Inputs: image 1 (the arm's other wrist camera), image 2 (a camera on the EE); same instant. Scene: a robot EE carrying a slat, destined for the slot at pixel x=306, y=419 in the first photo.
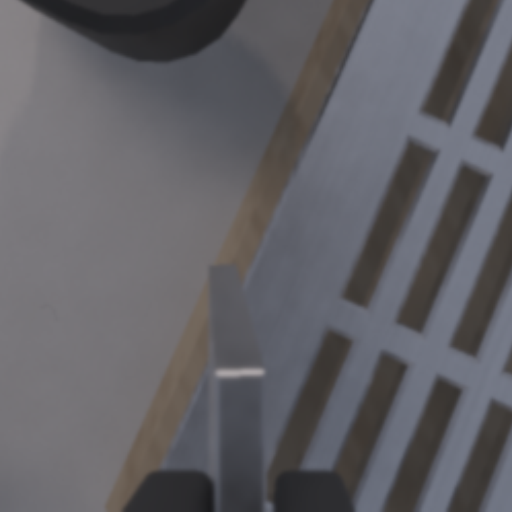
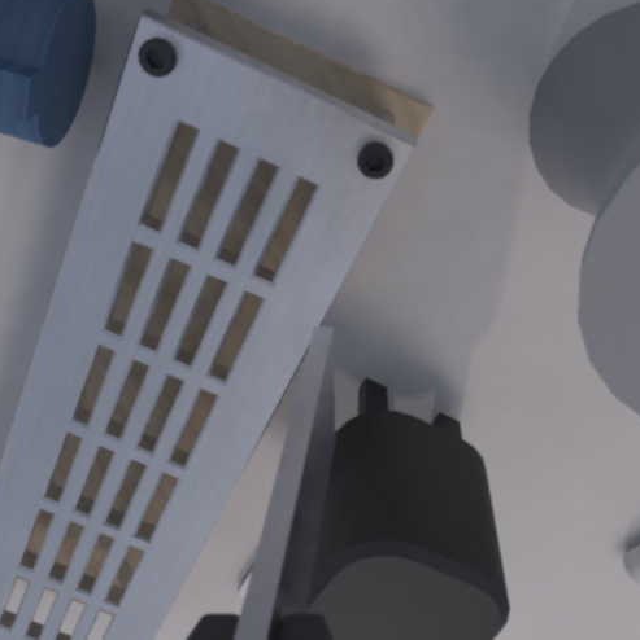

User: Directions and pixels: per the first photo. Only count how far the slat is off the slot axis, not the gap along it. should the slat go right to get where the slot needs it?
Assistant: yes
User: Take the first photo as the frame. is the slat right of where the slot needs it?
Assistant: no
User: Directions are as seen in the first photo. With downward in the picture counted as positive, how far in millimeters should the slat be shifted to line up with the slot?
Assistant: +12 mm
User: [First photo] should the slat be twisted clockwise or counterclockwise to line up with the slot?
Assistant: clockwise
